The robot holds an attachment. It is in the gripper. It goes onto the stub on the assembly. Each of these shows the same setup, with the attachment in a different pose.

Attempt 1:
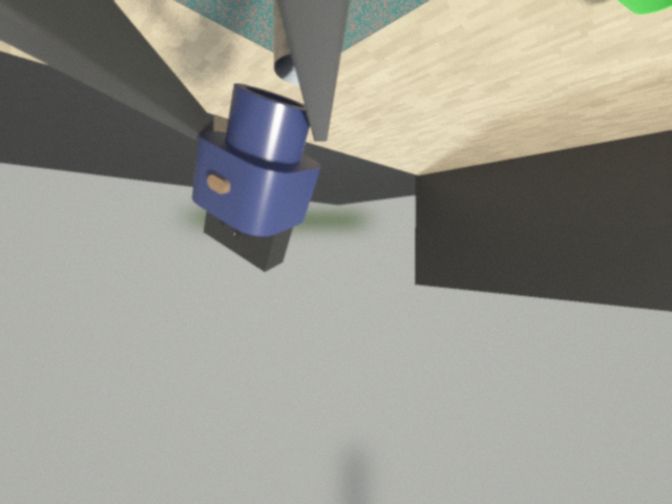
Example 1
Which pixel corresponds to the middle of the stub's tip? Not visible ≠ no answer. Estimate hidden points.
(303, 70)

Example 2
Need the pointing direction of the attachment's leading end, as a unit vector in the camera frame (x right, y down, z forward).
[0.31, -0.84, -0.45]

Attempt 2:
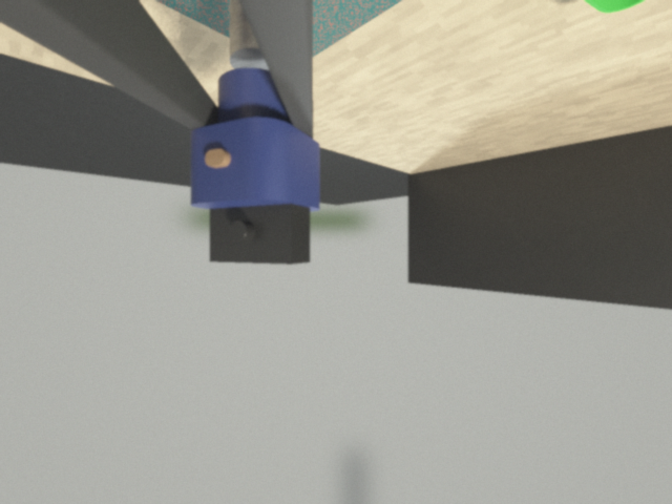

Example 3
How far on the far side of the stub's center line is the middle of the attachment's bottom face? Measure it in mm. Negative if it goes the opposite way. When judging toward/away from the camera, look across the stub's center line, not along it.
0

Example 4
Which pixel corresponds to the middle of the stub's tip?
(259, 65)

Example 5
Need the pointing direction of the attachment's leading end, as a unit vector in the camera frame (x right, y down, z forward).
[0.00, -1.00, 0.00]

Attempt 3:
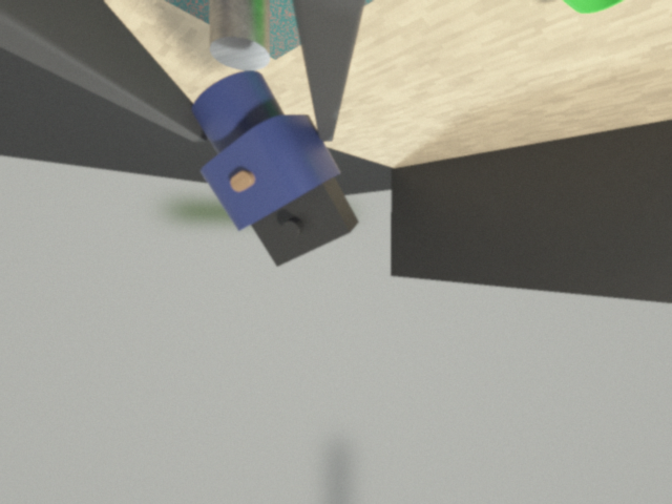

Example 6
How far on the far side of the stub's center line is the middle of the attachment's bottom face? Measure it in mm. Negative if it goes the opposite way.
3

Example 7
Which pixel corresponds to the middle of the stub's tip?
(240, 55)

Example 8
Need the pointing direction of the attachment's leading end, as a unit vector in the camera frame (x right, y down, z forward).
[-0.49, -0.85, -0.18]
